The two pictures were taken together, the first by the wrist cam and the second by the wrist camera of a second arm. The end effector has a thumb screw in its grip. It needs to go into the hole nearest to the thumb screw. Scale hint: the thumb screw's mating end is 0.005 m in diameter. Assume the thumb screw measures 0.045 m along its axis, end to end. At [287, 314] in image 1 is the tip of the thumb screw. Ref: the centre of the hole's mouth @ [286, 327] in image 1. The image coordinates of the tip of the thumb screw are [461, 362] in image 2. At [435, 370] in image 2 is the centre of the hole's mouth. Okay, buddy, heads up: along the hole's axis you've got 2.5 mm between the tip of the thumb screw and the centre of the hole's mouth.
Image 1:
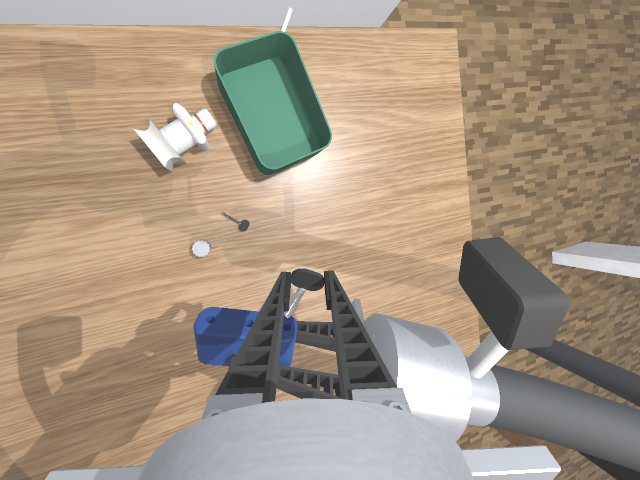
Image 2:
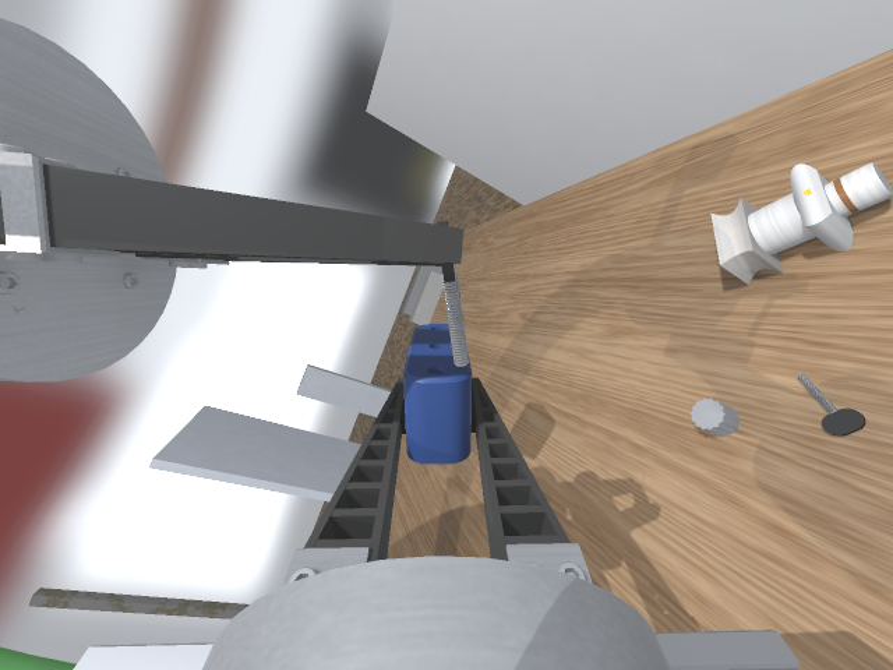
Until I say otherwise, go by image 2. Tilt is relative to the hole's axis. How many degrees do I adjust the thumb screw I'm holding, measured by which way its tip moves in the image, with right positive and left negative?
-7°
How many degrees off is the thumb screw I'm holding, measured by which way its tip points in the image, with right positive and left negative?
7°
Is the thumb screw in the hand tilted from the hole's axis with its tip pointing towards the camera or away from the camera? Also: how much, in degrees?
away, 14°
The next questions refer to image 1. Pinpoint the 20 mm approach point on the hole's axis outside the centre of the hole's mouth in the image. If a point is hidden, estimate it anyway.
[289, 305]
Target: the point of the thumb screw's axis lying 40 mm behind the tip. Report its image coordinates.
[308, 277]
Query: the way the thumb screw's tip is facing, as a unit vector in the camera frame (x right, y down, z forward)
[-0.39, 0.71, 0.59]
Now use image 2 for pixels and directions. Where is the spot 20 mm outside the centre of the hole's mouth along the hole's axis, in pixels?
[434, 311]
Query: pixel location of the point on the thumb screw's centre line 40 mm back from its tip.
[445, 244]
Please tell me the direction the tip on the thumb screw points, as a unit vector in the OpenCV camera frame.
[0.13, 0.84, 0.52]
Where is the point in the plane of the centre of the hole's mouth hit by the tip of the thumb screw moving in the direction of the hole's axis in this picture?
[461, 369]
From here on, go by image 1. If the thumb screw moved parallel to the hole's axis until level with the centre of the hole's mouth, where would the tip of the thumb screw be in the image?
[287, 317]
